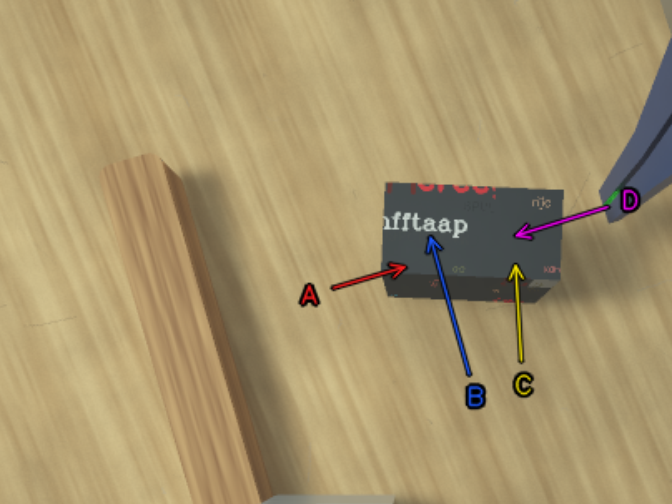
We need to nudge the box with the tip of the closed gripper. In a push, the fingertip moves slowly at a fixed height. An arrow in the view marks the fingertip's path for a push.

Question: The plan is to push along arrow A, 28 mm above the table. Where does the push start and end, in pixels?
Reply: From (333, 287) to (404, 267)

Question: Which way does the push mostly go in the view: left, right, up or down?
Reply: right

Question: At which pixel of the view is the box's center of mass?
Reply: (467, 248)

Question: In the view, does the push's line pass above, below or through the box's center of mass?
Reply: Through it

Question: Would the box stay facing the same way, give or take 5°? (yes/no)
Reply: yes
